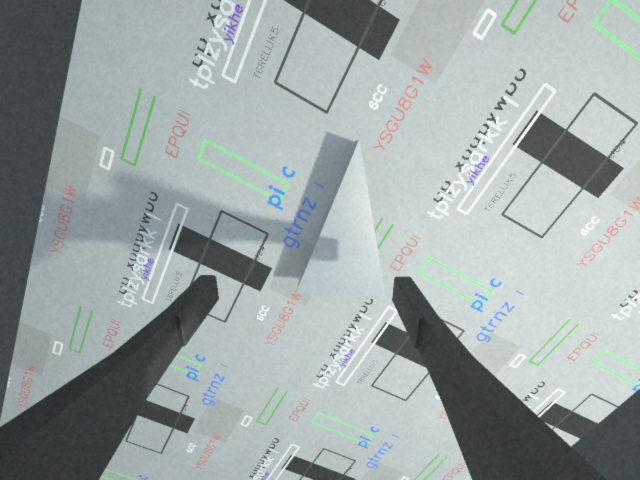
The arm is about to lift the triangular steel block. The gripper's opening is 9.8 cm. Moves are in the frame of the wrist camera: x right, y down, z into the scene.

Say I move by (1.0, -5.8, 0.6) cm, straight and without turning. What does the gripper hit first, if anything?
Nothing

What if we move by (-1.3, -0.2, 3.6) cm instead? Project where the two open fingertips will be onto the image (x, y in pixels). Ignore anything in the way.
(220, 275) and (360, 276)

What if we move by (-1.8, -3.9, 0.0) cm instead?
(186, 218) and (360, 219)

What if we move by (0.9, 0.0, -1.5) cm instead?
(223, 293) and (419, 294)

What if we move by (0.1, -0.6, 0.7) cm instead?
(224, 274) and (391, 276)

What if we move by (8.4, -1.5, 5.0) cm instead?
(355, 256) and (485, 257)

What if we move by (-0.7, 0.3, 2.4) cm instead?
(220, 286) and (371, 287)

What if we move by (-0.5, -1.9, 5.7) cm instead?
(240, 250) and (366, 251)
